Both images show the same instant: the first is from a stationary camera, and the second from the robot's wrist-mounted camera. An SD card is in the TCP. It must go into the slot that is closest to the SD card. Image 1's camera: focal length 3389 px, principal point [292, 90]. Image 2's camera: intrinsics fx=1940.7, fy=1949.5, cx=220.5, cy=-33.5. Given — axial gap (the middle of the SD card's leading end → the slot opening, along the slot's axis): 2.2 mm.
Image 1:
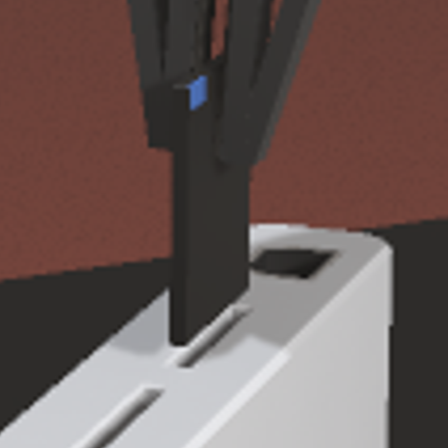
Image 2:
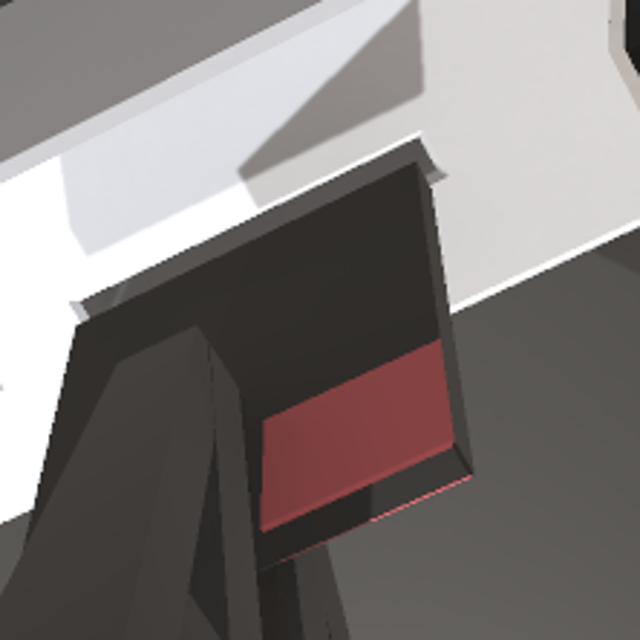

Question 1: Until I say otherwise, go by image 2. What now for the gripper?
It's lined up and straight, so slide it straight in.
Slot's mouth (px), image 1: [210, 334]
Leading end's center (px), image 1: [209, 317]
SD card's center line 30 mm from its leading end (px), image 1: [213, 79]
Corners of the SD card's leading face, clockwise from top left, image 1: [169, 346], [232, 289], [248, 291], [186, 348]
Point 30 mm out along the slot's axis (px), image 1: [214, 96]
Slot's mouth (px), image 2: [255, 240]
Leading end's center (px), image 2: [250, 256]
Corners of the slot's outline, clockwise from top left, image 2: [78, 304], [419, 139], [437, 173], [98, 336]
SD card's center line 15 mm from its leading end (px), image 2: [243, 378]
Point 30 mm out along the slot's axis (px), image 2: [239, 511]
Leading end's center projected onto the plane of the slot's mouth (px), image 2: [251, 241]
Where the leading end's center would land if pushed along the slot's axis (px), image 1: [209, 335]

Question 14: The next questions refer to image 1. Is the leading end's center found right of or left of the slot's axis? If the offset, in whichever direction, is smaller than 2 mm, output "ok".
ok
